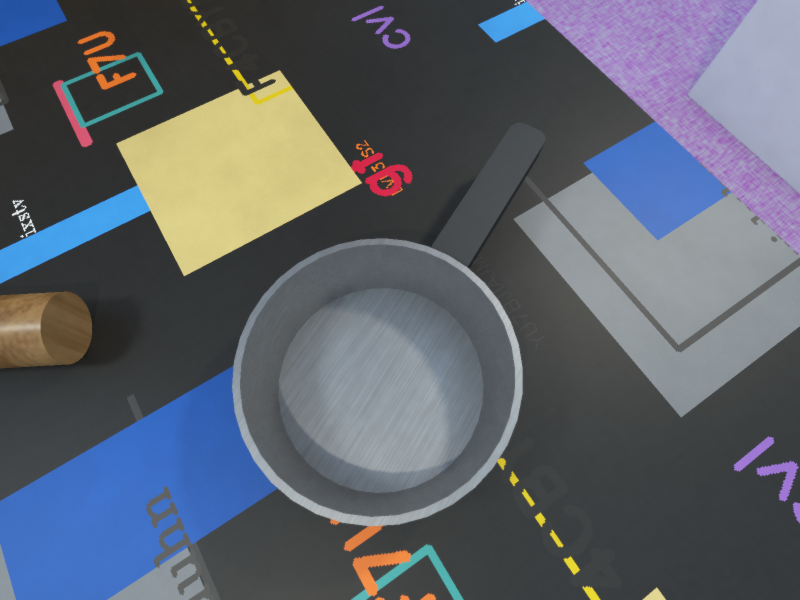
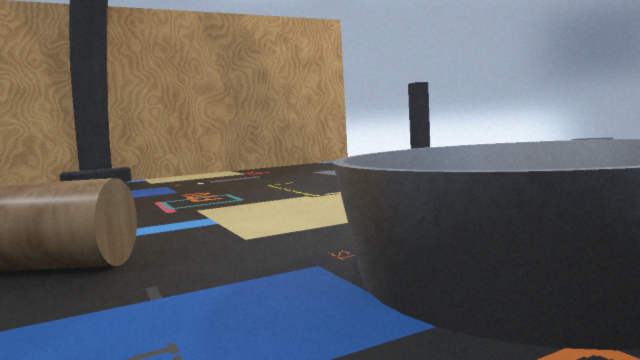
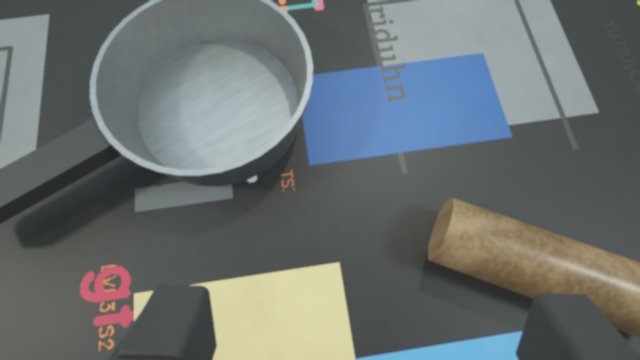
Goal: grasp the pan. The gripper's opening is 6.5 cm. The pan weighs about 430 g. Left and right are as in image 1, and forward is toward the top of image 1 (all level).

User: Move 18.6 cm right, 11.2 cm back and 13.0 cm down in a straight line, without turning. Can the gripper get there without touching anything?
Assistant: No
